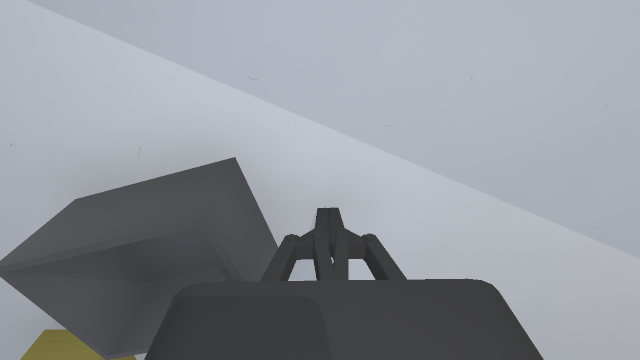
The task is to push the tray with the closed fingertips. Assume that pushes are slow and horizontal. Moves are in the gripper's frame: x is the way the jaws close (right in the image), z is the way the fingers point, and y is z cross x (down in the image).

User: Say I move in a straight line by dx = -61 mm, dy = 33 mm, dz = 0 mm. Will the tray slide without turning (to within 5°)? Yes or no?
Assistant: No
